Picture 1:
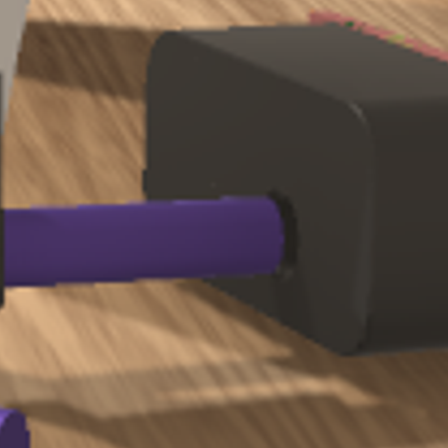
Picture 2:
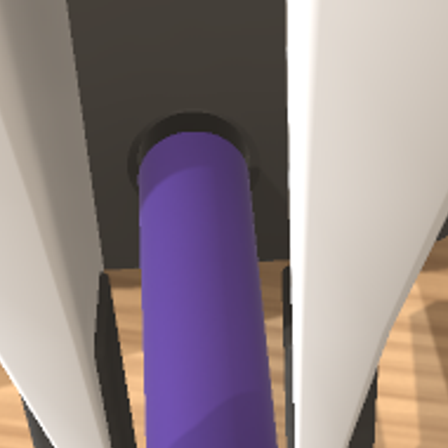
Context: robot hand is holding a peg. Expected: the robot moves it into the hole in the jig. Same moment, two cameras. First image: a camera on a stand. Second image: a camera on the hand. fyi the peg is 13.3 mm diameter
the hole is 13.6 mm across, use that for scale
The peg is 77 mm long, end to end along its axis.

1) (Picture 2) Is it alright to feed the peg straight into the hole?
Yes. It's lined up and straight, so push it straight in.

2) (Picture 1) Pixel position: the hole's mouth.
(278, 234)

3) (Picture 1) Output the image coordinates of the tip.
(266, 235)

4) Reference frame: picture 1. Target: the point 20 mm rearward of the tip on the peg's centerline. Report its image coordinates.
(161, 241)

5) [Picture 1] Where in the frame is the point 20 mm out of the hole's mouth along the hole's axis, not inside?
(173, 242)

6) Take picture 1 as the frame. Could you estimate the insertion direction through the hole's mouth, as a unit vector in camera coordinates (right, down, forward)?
[0.93, -0.08, 0.35]

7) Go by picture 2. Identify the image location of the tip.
(193, 179)

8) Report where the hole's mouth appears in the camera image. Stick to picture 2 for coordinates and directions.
(193, 167)

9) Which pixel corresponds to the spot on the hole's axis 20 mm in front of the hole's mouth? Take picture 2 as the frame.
(195, 278)

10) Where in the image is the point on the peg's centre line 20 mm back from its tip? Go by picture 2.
(201, 289)

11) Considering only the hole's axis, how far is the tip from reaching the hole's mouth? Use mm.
2 mm

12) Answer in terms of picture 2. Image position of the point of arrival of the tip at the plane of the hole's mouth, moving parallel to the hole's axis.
(193, 167)

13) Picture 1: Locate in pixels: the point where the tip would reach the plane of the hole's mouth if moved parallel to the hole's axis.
(278, 234)

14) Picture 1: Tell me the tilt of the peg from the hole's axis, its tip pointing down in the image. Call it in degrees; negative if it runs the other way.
1
